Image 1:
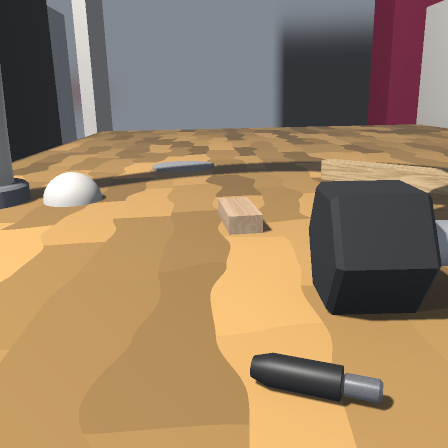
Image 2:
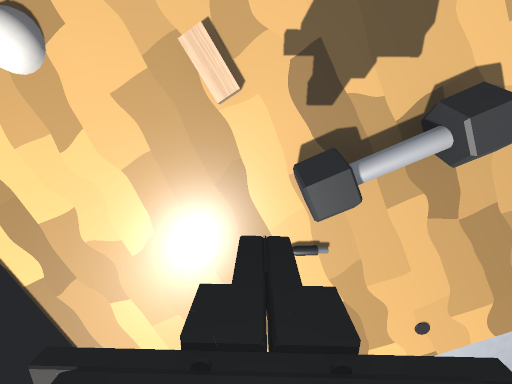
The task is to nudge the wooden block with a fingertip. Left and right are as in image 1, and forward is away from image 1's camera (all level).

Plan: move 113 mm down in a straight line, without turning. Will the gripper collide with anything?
No
